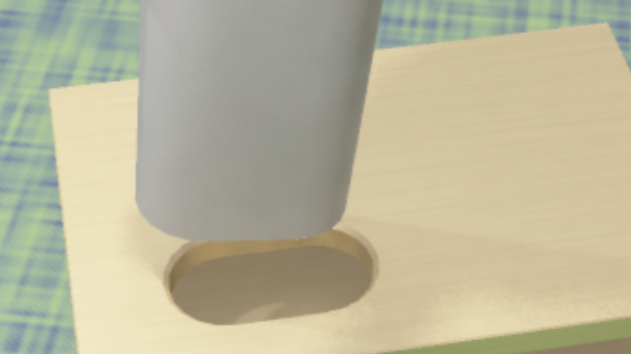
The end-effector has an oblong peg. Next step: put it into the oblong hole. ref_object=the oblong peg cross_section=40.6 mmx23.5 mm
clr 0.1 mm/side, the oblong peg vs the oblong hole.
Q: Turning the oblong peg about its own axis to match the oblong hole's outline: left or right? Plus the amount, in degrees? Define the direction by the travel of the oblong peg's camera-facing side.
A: 0 degrees

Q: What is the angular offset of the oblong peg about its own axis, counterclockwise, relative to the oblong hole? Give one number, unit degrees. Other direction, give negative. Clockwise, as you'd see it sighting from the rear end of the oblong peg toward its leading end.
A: 0

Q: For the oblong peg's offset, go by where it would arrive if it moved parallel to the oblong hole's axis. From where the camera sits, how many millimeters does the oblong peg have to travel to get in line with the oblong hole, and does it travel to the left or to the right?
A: 5.1 mm, to the right

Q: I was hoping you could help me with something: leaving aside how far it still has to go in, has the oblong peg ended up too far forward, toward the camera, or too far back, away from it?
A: back

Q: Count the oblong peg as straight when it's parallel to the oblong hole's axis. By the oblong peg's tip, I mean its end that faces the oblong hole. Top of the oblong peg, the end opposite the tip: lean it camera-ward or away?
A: Camera-ward

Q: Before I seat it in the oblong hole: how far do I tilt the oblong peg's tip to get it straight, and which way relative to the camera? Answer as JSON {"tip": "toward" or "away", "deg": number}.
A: {"tip": "away", "deg": 2}

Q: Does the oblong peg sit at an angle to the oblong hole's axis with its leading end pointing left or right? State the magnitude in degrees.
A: Left, 8 degrees
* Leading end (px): (241, 203)
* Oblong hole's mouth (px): (271, 271)
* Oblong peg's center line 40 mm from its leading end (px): (260, 19)
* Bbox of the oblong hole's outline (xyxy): [168, 223, 373, 321]
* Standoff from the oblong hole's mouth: 12.6 mm
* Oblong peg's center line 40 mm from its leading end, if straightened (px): (228, 24)
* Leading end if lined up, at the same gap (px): (269, 224)
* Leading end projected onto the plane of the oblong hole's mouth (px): (244, 250)
